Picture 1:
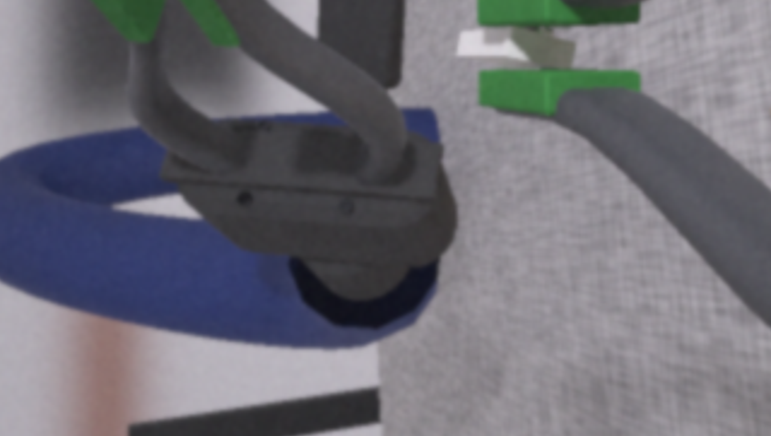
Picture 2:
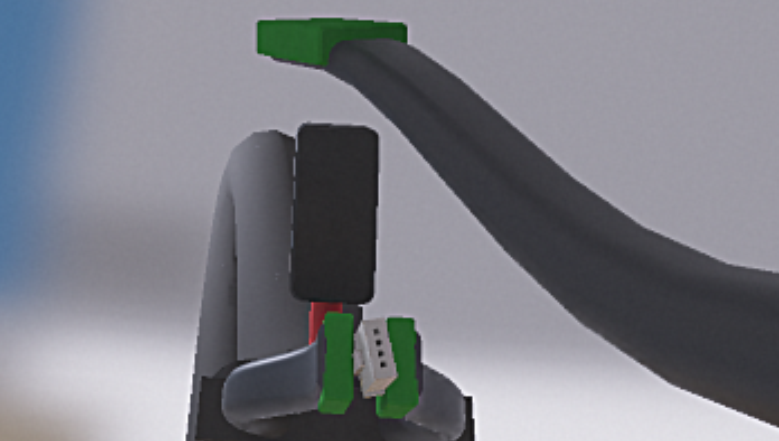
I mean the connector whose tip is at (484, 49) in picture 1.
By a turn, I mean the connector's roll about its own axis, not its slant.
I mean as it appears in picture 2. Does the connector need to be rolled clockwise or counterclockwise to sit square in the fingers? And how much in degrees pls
clockwise, 13°

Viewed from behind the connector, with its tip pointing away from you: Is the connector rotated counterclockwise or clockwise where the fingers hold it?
clockwise
